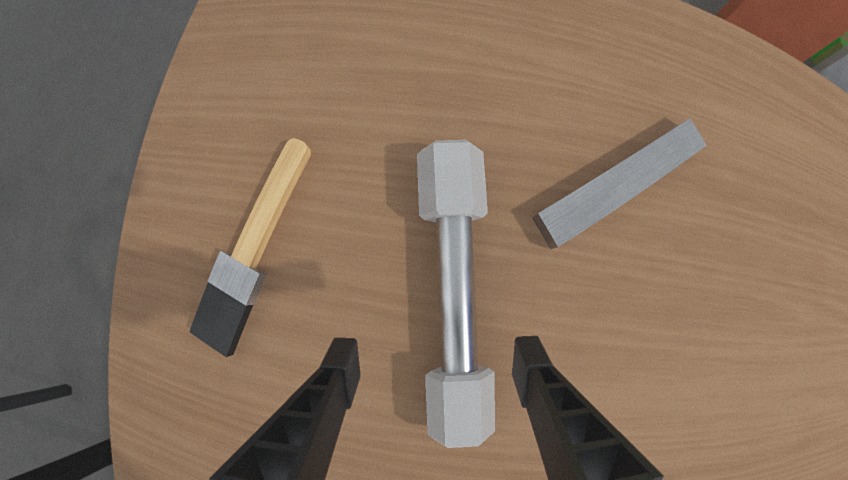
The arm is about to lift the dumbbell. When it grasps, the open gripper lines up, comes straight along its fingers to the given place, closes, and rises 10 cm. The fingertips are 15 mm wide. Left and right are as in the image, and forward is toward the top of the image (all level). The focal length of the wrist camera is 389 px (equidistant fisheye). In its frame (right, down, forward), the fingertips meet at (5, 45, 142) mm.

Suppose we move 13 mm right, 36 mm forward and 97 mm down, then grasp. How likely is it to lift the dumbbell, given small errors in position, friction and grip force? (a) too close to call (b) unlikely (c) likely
b
